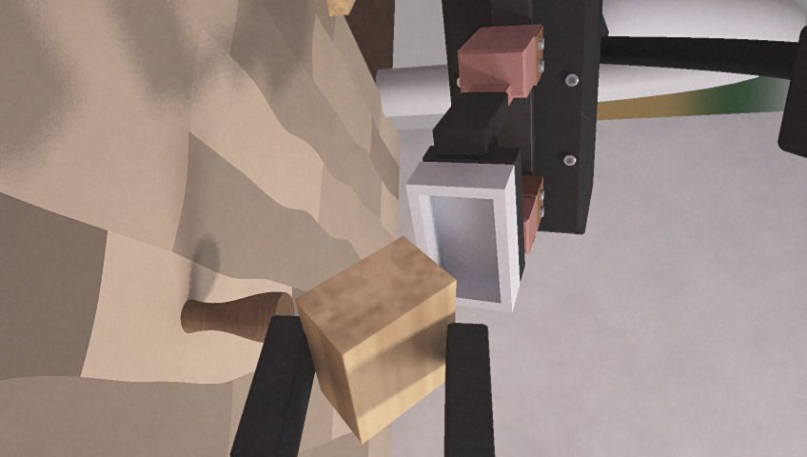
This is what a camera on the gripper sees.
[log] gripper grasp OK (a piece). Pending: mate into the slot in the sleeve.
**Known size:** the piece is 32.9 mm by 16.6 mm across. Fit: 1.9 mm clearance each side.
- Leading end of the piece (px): (430, 308)
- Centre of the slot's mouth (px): (461, 251)
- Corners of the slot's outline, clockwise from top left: (418, 194), (493, 199), (501, 303), (435, 294)
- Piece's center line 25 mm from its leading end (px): (336, 371)
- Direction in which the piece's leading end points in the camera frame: [0.78, -0.45, 0.43]
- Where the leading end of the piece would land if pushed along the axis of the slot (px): (469, 219)
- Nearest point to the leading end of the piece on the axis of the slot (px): (423, 340)
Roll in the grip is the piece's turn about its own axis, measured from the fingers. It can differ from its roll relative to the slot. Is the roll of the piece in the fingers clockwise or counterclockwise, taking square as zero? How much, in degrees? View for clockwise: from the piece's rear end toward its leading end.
Counterclockwise, 3°
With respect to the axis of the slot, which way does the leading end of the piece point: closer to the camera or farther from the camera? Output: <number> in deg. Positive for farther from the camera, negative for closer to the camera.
-14
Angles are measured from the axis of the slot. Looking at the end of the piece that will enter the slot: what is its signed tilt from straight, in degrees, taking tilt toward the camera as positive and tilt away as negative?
14°
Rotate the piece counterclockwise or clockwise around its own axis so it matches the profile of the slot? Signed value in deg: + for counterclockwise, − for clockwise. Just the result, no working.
10
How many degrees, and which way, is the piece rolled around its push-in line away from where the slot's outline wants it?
10° clockwise.
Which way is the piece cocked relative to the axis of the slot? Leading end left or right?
Right
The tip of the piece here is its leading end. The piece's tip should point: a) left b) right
a
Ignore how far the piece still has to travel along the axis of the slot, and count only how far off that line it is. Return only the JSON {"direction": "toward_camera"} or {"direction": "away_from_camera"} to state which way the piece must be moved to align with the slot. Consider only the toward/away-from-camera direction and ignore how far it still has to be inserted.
{"direction": "away_from_camera"}
